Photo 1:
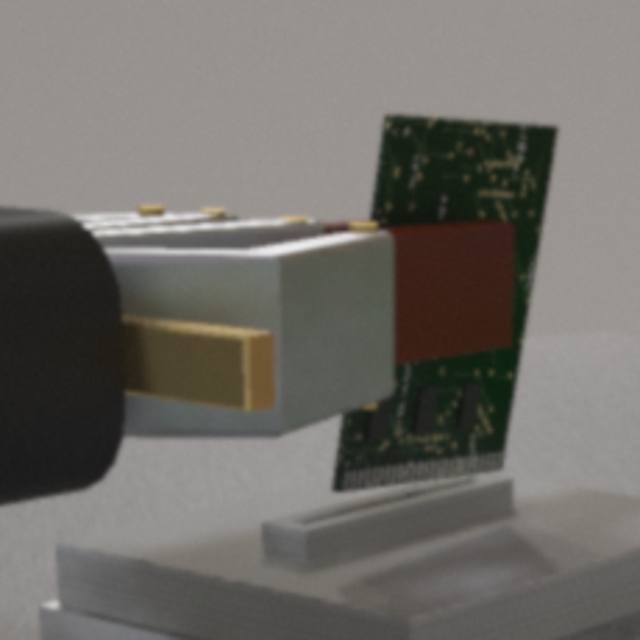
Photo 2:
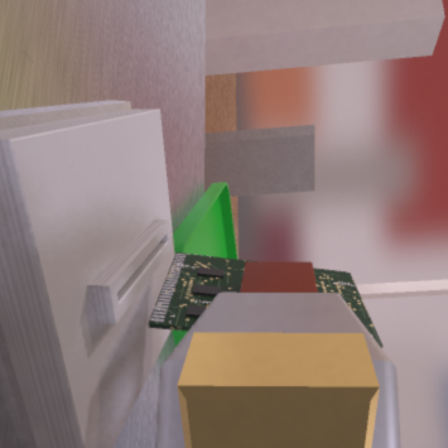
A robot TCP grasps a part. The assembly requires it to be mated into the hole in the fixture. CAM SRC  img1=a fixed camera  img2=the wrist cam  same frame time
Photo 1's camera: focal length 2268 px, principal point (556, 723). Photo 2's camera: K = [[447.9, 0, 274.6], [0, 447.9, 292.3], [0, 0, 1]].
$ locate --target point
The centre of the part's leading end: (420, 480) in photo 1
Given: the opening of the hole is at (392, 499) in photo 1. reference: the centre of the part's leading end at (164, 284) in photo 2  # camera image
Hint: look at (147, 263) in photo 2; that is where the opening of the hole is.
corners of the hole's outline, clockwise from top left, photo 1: (294, 521), (472, 477), (483, 479), (304, 523)
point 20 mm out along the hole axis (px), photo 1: (390, 398)
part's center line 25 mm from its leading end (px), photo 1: (440, 354)
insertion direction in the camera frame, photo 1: [-0.01, 0.95, 0.31]
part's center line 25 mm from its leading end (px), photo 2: (238, 292)
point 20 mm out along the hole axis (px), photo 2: (208, 263)
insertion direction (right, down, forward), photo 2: [-1.00, -0.02, 0.03]
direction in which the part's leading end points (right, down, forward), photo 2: [-0.99, -0.11, -0.10]
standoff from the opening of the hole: 5 mm
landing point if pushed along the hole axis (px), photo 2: (149, 284)
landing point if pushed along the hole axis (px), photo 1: (421, 504)
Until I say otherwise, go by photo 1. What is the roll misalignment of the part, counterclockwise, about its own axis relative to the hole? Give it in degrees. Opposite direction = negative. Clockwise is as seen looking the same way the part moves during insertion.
2.3
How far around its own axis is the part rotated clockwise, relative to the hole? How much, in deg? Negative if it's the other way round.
-2.3
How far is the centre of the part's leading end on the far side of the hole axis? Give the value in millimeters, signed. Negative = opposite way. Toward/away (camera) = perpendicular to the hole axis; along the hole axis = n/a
-5
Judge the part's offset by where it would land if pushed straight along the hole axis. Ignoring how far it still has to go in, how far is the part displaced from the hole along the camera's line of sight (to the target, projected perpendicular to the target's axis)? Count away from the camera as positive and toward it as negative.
-5 mm
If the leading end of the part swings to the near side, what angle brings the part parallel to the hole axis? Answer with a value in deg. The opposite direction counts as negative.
1.6
